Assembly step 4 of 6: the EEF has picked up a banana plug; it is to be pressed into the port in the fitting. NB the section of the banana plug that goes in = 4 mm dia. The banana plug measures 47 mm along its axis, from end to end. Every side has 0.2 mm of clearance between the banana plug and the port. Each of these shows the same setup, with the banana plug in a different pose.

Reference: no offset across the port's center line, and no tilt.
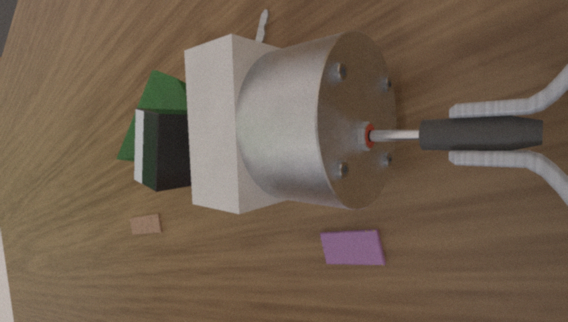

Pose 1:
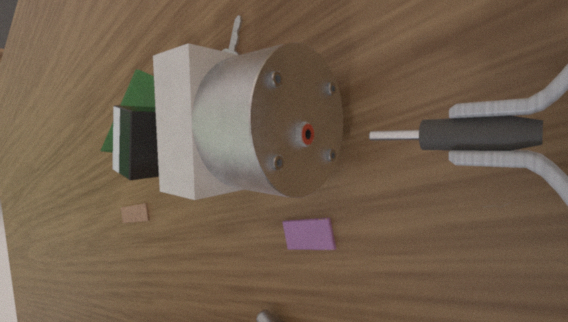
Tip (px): [370, 136]

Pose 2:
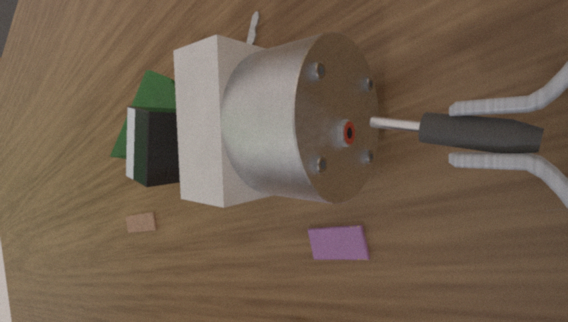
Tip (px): [371, 121]

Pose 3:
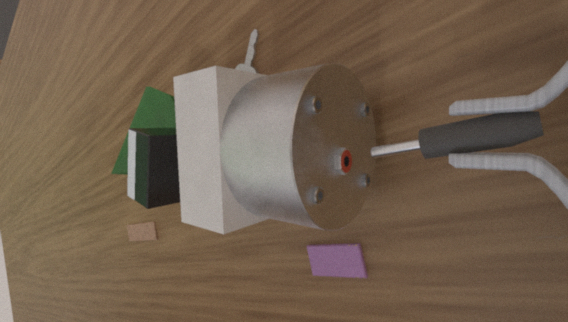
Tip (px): [372, 152]

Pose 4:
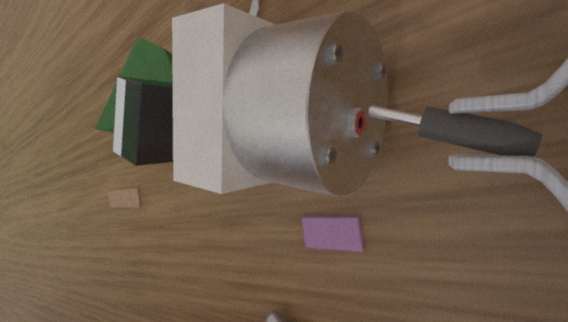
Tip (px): [369, 110]

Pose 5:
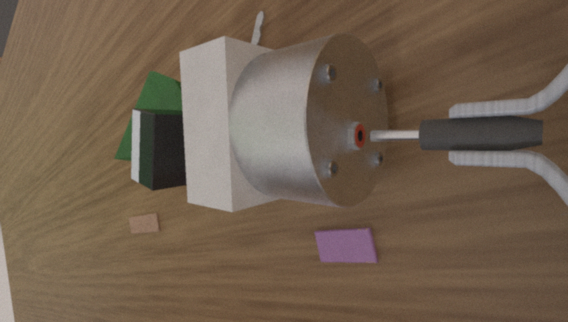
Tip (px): [370, 136]

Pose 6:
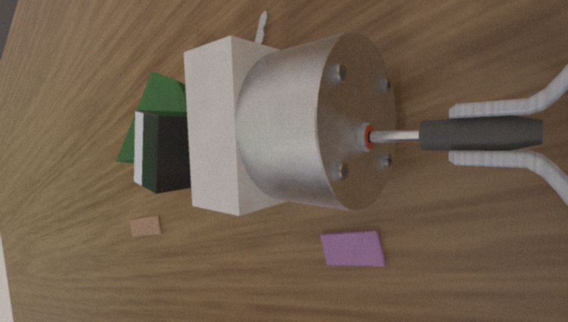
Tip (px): [370, 137]

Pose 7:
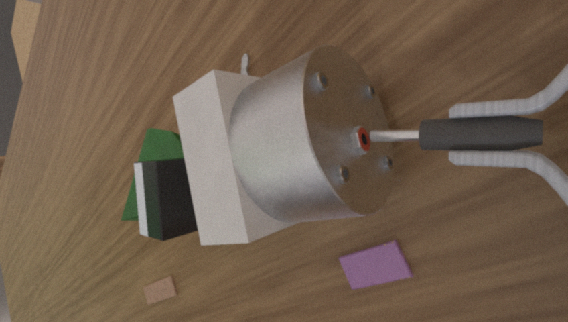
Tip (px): [370, 136]
